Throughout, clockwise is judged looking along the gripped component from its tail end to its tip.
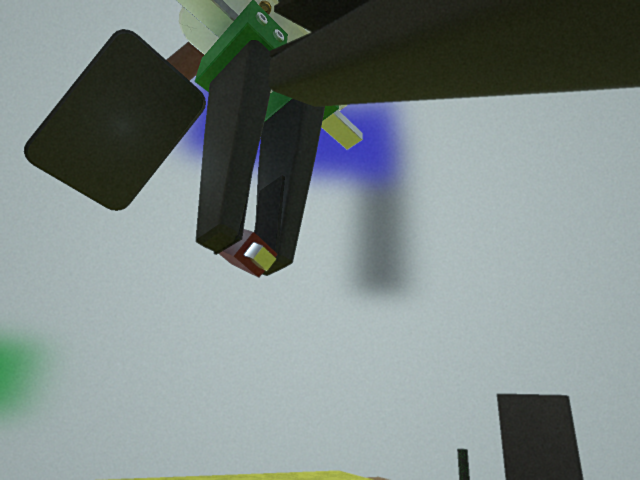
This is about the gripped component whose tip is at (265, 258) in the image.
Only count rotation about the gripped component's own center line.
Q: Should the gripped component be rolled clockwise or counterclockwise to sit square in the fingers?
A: clockwise
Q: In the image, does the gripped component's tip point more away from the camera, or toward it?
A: toward
